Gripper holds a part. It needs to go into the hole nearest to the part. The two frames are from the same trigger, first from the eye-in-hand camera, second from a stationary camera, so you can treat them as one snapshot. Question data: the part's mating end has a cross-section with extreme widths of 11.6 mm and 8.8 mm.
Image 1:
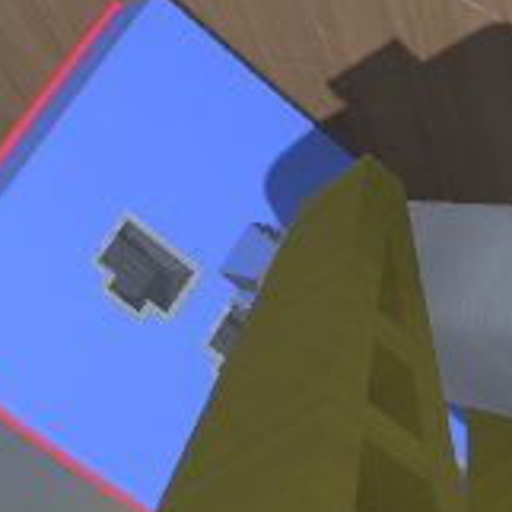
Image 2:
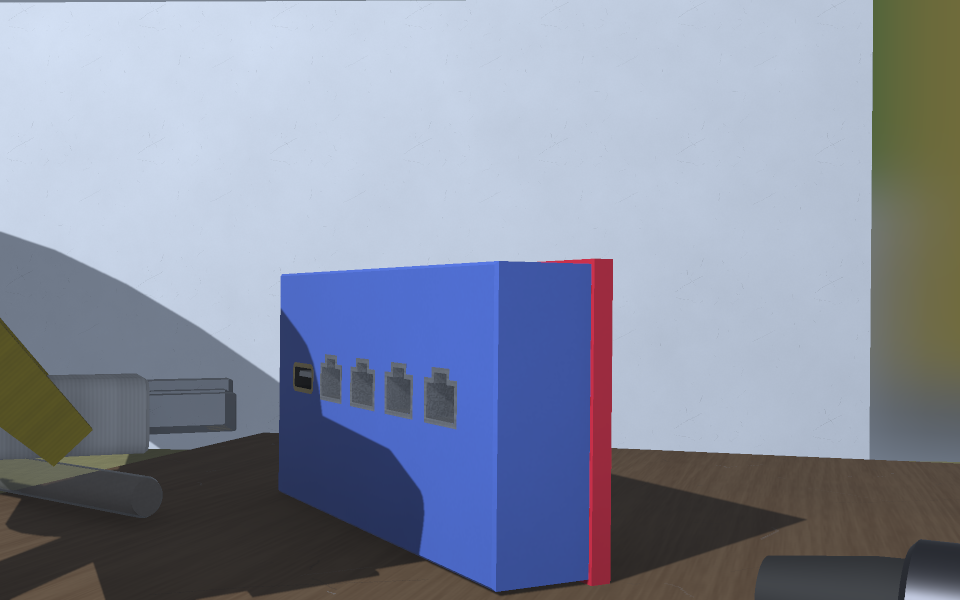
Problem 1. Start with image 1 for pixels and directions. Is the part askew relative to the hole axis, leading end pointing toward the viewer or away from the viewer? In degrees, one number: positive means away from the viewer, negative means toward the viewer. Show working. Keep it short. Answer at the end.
If it were straight, the part would be seen about 24° from end-on
It's seen about 29° from end-on
Its rear end leans 29 - 24 = 5° away from the viewer, so its leading end points toward the viewer
So: -5
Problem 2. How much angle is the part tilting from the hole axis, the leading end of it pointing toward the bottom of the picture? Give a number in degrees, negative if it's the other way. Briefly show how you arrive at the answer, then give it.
Leading end at (270, 277)
30 mm back along its center line: (431, 304)
If it were straight, that would be at (407, 286)
The difference has a component of 16.7 px toward the bottom of the picture
At about 11.01 px/mm, that's 16.7 / 11.01 = 1.5 mm
Its rear end leans asin(1.5 / 30) = 3° that way, so its leading end points toward the top of the picture
So: -3
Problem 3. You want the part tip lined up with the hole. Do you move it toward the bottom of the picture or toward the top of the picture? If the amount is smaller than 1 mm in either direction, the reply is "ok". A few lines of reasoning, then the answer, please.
Leading end at (270, 277), hole at (146, 266)
Gap along the axis ≈ 42.1 mm
Pushed straight in, it lands at (145, 267)
Its miss has a component of 0.9 px toward the bottom of the picture
Scale that way ≈ 7.23 px/mm
Offset = 0.9 / 7.23 = 0.1 mm
So: ok
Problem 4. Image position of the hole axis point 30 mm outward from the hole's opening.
(229, 273)
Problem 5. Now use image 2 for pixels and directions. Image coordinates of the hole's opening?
(440, 402)
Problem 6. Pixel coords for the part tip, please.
(230, 409)
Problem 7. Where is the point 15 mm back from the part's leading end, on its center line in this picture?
(143, 412)
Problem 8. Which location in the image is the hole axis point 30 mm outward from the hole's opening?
(295, 407)
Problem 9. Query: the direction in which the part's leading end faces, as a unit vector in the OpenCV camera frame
[0.92, 0.00, 0.39]
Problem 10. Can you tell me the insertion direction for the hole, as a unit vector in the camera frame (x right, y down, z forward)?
[0.88, 0.01, 0.48]
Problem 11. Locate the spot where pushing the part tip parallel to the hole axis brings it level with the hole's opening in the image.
(440, 401)
